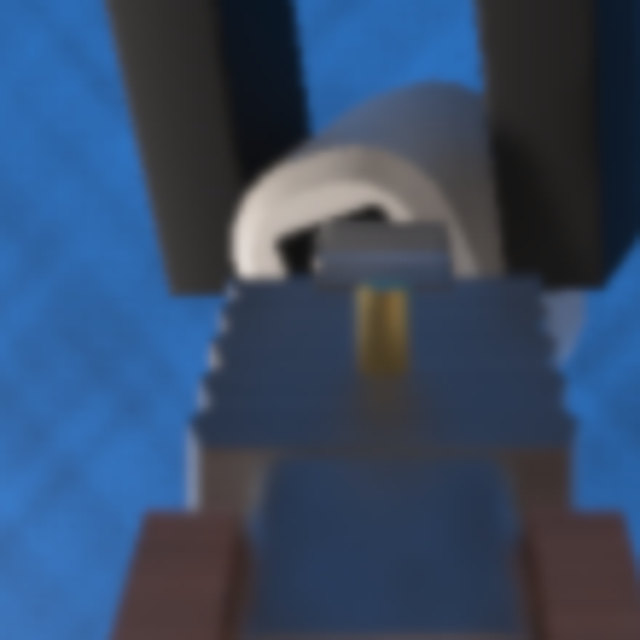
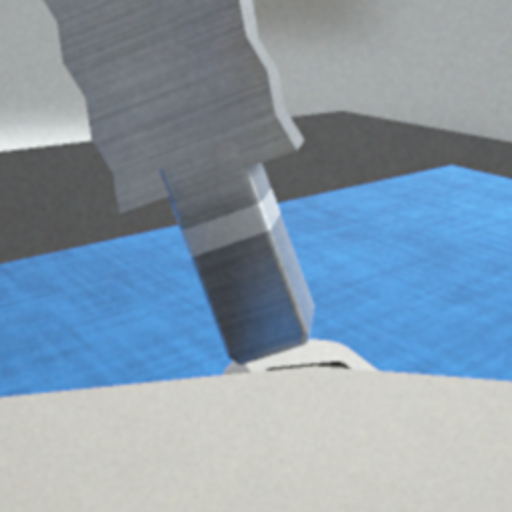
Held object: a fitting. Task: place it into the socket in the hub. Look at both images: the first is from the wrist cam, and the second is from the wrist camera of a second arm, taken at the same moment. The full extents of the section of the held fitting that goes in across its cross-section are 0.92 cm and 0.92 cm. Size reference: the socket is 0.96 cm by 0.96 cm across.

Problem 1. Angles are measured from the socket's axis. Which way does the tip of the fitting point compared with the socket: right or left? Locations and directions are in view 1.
Left
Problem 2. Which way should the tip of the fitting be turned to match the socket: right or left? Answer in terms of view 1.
Right
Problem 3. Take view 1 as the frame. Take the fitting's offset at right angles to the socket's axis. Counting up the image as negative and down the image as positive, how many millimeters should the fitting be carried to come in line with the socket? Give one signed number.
+1.8 mm
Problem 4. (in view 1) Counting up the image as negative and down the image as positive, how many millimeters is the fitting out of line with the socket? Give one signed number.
-1.8 mm
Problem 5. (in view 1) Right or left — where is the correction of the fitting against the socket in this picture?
Left
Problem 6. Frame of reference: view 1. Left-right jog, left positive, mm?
3.9 mm
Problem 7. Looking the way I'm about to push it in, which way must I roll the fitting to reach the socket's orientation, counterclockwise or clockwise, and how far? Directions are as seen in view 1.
Counterclockwise, 22.9°.
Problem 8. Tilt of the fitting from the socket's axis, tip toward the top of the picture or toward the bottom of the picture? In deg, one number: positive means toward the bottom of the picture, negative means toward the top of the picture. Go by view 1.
7.3
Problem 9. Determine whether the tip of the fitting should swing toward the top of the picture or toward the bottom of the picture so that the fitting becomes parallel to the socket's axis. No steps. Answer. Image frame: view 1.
up
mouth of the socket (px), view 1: (351, 278)
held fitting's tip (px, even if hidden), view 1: (384, 279)
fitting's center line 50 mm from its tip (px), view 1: (384, 484)
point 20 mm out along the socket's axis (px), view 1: (253, 374)
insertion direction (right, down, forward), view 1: [0.32, -0.28, 0.91]
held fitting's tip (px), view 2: (277, 340)
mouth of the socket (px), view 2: (315, 376)
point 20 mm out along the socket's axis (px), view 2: (311, 195)
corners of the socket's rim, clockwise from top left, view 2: (263, 368), (341, 360), (372, 385), (284, 395)
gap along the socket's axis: 4.3 mm
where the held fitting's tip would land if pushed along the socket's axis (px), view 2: (277, 380)
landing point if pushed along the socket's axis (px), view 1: (402, 260)
